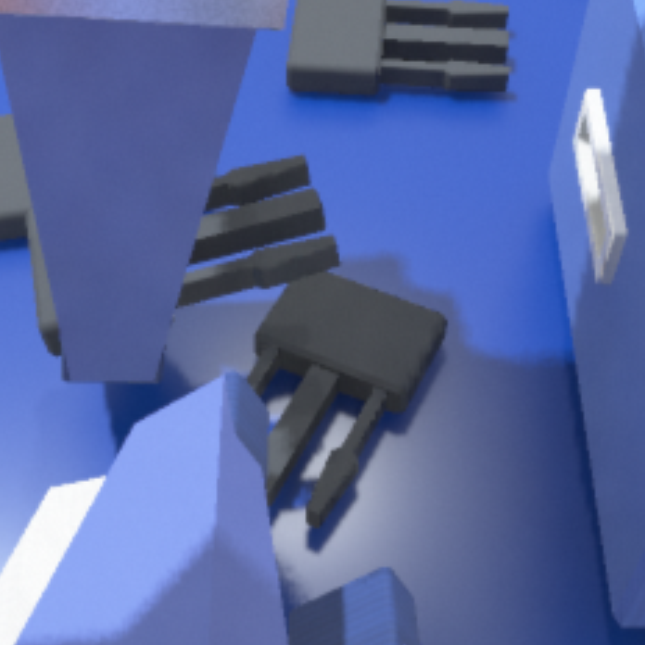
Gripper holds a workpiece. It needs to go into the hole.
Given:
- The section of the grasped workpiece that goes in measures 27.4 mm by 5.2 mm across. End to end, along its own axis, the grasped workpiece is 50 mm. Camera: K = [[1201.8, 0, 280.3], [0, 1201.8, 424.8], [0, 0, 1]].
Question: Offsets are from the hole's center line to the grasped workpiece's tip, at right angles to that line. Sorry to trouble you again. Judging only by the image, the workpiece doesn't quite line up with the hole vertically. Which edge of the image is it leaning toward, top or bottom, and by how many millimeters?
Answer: Bottom, 4.3 mm
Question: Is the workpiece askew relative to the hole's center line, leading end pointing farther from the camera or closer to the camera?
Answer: farther
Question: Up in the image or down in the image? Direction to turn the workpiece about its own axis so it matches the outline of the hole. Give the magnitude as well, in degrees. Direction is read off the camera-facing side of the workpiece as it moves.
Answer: down, 6 degrees
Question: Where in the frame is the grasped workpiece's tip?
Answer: (321, 208)
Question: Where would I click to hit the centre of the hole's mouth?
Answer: (591, 184)
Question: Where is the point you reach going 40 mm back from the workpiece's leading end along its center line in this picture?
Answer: (92, 267)
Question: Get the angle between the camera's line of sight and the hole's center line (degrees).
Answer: 77 degrees
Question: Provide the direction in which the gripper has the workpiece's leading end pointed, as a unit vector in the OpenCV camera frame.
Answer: [0.97, -0.25, 0.02]
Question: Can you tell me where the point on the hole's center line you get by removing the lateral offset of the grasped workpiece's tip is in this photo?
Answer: (322, 182)
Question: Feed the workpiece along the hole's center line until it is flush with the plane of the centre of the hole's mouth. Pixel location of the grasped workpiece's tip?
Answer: (589, 210)
